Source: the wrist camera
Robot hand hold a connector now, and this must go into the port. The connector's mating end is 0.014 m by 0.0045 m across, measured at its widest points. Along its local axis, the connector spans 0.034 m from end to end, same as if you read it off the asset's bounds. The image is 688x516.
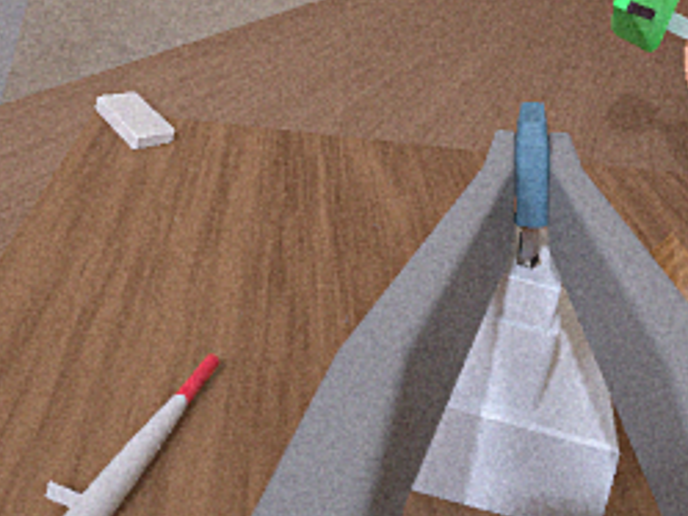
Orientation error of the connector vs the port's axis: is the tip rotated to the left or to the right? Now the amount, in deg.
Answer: right, 14 degrees
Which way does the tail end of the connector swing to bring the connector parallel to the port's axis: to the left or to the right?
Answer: right
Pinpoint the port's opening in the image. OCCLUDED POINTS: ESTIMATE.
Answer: [528, 249]
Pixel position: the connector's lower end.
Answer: [530, 243]
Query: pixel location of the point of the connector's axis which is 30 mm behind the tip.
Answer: [532, 128]
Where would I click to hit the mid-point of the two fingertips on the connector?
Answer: [531, 172]
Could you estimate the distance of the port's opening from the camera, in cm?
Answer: 20.3 cm
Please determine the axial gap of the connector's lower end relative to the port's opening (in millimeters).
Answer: 1.9 mm
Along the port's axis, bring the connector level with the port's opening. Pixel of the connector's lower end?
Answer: [528, 250]
